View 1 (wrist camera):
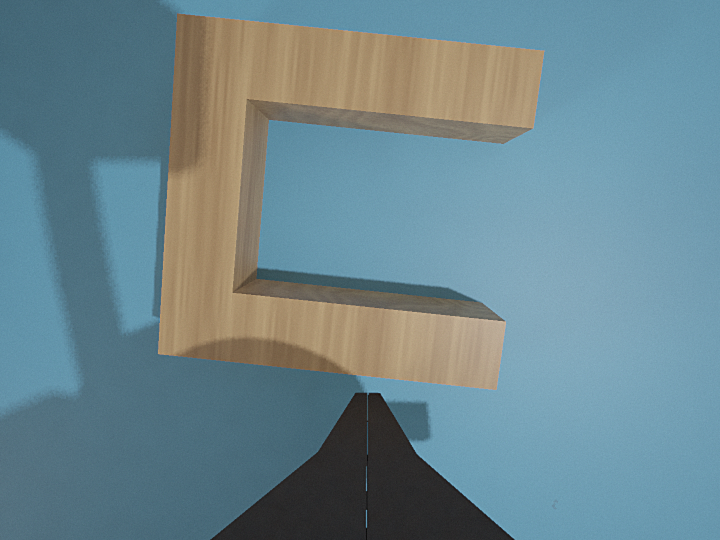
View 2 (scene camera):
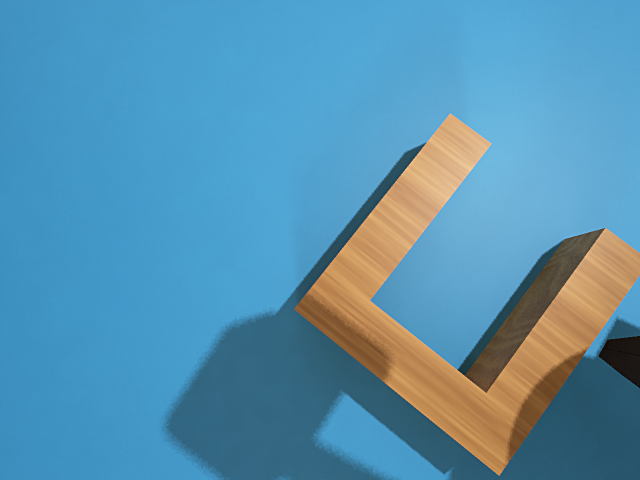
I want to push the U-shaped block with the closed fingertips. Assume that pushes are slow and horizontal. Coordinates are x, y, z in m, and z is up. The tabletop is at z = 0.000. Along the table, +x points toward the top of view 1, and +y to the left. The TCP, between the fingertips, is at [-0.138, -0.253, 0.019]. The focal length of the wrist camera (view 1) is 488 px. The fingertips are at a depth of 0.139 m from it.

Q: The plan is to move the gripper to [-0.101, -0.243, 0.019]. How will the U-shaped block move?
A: It slides along with almost no turn.
